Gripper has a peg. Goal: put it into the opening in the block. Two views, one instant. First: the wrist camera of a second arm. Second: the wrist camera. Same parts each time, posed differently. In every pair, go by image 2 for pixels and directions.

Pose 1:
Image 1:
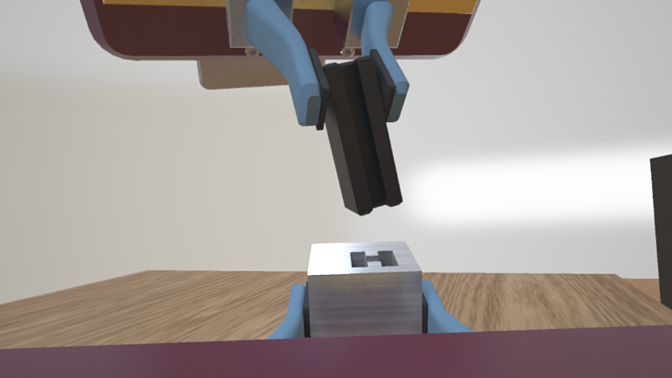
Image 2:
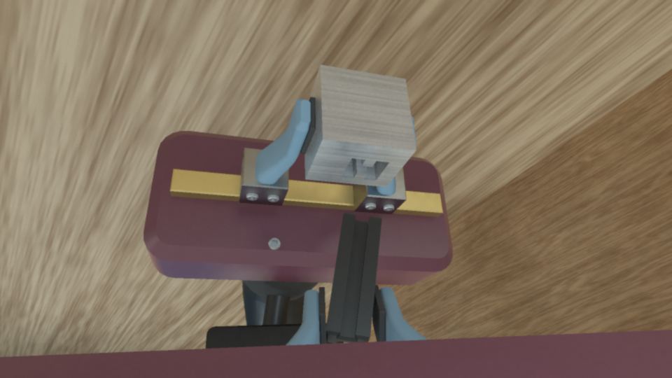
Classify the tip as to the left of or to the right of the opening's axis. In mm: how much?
Left, 2.1 mm

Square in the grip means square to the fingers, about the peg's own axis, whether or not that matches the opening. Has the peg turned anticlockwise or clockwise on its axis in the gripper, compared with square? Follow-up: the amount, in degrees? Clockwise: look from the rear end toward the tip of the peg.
Clockwise, 0.4°

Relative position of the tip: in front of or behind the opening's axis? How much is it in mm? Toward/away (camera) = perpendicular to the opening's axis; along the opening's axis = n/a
Behind, 5.2 mm
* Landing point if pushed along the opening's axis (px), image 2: (358, 178)

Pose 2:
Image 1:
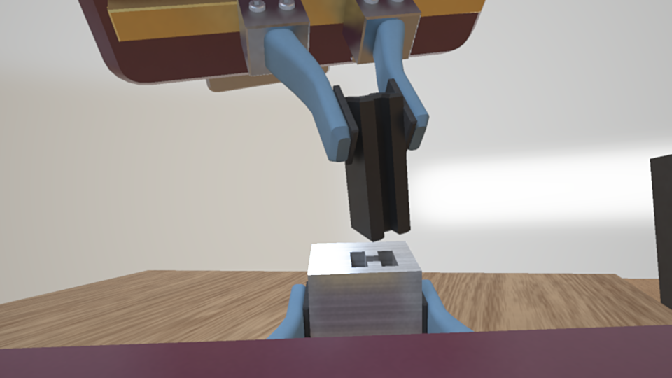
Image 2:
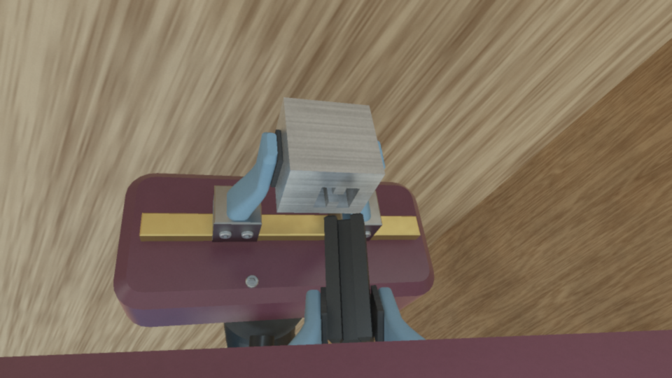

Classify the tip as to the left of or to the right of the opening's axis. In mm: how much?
Right, 1.7 mm

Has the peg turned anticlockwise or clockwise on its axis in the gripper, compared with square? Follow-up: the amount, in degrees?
Anticlockwise, 8.0°

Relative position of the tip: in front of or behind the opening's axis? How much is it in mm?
Behind, 1.2 mm
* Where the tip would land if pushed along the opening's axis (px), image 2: (341, 199)

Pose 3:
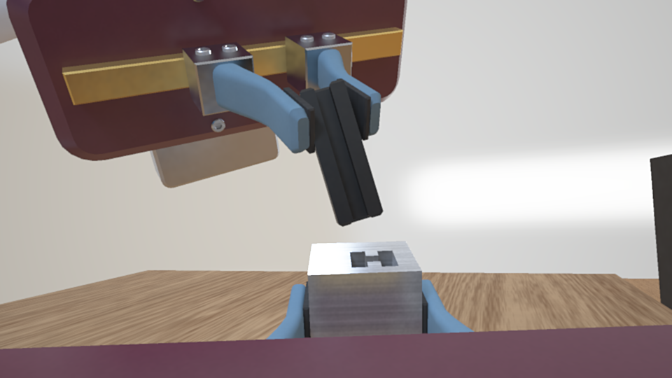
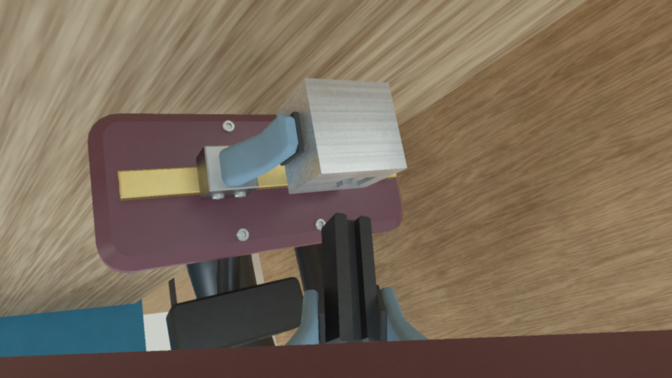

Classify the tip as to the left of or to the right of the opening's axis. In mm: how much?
Left, 3.8 mm

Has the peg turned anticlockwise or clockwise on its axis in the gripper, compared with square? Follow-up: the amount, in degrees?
Clockwise, 20.6°
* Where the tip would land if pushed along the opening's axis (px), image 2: (338, 184)
